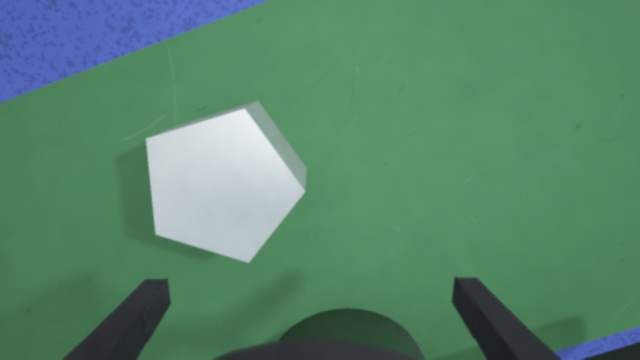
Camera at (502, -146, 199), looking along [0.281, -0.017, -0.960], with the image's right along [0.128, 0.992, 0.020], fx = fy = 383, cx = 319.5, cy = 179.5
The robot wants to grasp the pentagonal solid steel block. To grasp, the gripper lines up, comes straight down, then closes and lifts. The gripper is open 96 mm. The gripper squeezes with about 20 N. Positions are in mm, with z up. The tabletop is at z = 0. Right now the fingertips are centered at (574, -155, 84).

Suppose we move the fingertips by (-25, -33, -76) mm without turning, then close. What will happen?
It's held firmly, and lifts cleanly.

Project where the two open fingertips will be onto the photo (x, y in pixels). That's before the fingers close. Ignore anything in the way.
(146, 173) and (334, 173)

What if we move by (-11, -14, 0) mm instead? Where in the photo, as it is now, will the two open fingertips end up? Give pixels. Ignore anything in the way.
(120, 266) and (411, 264)

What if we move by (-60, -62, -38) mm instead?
(11, 121) and (257, 122)

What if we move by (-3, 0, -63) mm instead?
(213, 213) and (407, 212)

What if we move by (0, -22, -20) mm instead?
(132, 269) and (380, 268)
